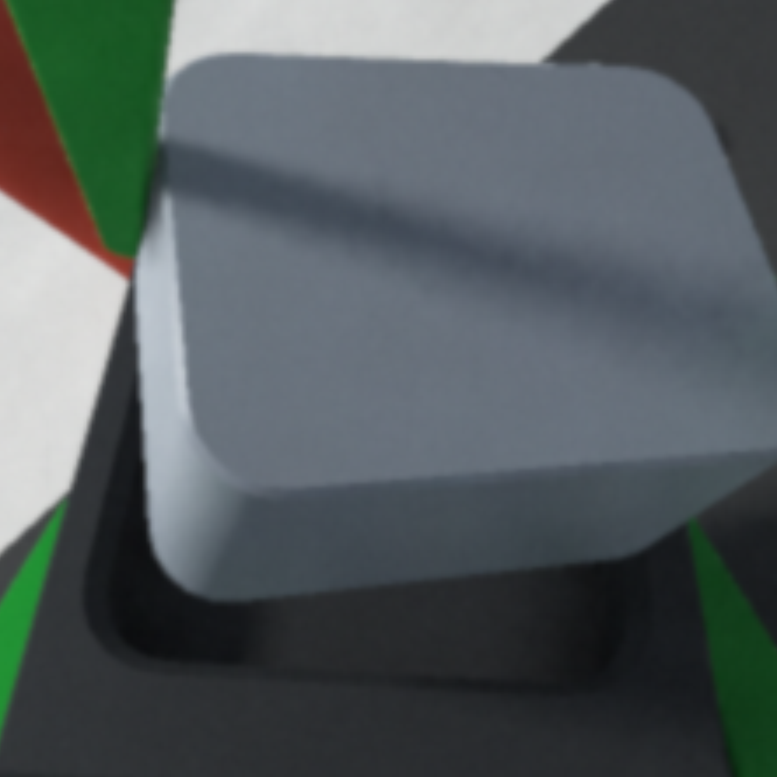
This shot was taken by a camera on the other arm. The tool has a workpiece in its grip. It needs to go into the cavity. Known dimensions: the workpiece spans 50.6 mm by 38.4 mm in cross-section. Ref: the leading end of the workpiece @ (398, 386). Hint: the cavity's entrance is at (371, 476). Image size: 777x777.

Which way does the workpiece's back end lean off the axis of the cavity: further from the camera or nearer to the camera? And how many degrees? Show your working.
Leading end at (398, 386)
20 mm back along its center line: (460, 288)
If it were straight, that would be at (401, 250)
The difference has a component of 30.9 px nearer to the camera
At about 8.66 px/mm, that's 30.9 / 8.66 = 3.6 mm
Its back end leans asin(3.6 / 20) = 10° that way, so its leading end points further from the camera
Answer: 10 degrees nearer
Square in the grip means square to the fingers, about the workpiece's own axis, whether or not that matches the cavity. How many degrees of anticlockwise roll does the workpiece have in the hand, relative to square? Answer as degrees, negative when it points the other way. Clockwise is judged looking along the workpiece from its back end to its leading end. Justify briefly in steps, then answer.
Across its leading end, its midline runs from (148, 400) to (618, 373)
Square in the fingers, that would run from (155, 330) to (628, 438)
So it's rolled about 17° anticlockwise
Answer: +17
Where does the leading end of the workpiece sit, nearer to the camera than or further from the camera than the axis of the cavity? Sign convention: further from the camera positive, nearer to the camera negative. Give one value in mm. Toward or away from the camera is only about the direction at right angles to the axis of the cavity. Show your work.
Leading end at (398, 386), cavity at (371, 476)
Gap along the axis ≈ 12.0 mm
Pushed straight in, it lands at (397, 451)
Its miss has a component of 25.5 px further from the camera
Scale that way ≈ 8.1 px/mm
Offset = 25.5 / 8.1 = 3.1 mm
Answer: +3.1
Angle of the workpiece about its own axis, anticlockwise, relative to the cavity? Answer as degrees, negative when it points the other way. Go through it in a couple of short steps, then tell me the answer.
Across its leading end, its midline runs from (148, 400) to (618, 373)
Matched to the cavity, that would run from (152, 341) to (628, 427)
So it's rolled about 14° anticlockwise
Answer: +14
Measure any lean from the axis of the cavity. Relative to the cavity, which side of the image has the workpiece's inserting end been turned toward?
Left
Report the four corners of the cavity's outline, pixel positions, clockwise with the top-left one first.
(165, 321), (600, 339), (641, 679), (85, 648)
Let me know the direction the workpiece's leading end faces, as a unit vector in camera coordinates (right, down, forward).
[-0.24, 0.53, 0.81]
